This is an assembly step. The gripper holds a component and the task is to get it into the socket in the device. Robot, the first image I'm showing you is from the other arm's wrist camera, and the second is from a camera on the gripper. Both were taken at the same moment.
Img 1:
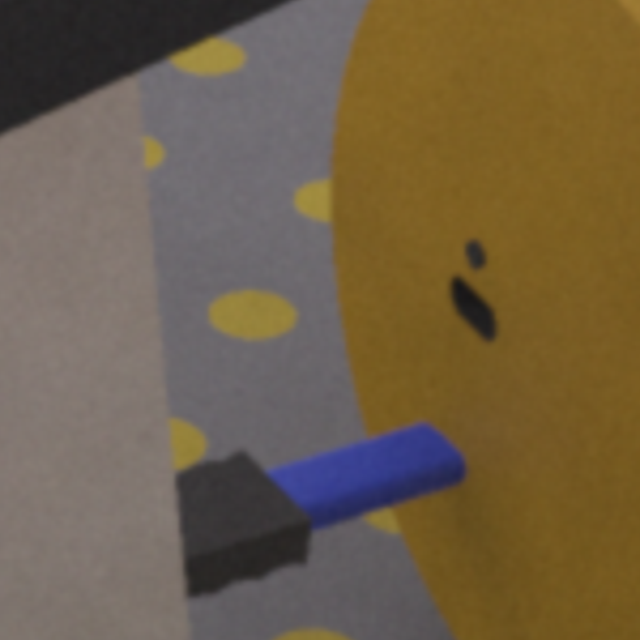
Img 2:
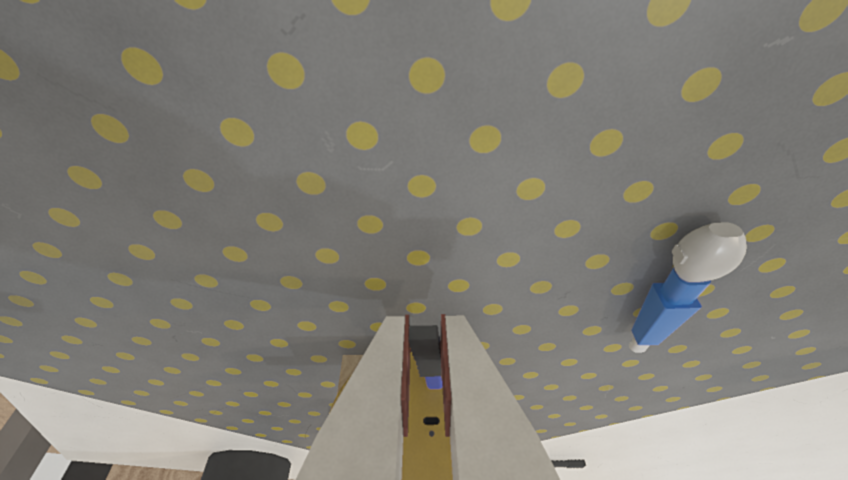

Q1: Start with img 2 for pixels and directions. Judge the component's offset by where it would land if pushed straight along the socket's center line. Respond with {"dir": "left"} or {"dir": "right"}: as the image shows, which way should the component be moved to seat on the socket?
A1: {"dir": "left"}

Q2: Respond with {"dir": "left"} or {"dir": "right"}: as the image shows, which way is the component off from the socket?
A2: {"dir": "right"}

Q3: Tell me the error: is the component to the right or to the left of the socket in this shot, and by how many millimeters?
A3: To the right, 1 millimeter

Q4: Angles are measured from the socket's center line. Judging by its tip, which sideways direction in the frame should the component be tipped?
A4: Left

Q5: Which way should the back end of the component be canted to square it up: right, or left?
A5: It should be canted right.

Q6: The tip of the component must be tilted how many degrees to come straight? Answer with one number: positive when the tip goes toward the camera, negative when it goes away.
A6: +3°

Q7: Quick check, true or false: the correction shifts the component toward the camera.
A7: True
